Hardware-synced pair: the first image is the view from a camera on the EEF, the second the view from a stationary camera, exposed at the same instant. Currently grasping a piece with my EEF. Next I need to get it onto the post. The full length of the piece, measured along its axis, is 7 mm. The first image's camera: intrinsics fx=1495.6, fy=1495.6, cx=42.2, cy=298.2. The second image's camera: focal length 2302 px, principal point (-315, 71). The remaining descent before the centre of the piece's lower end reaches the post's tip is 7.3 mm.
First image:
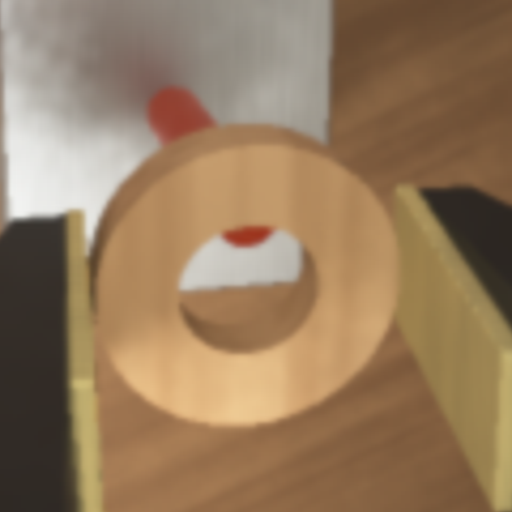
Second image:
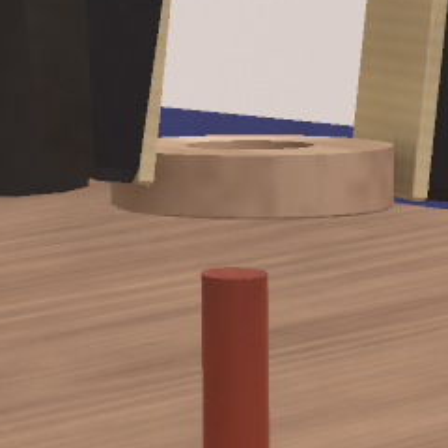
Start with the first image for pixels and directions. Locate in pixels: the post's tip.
(247, 216)

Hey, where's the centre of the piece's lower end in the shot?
(234, 263)

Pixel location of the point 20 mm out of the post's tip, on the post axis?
(296, 283)

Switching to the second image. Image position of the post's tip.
(234, 273)

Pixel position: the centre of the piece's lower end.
(250, 205)

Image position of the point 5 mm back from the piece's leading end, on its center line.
(249, 162)

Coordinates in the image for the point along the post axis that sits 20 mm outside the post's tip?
(232, 99)

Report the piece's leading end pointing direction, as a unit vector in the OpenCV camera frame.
[0.02, 1.00, 0.04]

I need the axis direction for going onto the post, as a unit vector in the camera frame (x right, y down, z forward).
[0.03, 0.99, 0.10]

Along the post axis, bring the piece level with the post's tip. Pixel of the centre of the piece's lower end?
(250, 267)

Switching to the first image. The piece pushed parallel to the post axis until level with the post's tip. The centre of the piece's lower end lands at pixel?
(219, 239)

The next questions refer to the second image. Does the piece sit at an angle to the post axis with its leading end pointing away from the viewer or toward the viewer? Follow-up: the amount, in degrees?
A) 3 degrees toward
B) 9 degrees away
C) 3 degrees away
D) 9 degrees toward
A

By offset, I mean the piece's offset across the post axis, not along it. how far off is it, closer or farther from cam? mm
farther, 4 mm

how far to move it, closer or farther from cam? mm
closer, 4 mm

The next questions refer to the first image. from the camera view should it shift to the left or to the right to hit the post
to the right

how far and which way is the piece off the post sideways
3 mm left

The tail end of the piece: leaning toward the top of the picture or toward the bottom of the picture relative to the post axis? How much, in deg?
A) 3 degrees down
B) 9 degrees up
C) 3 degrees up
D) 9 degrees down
A
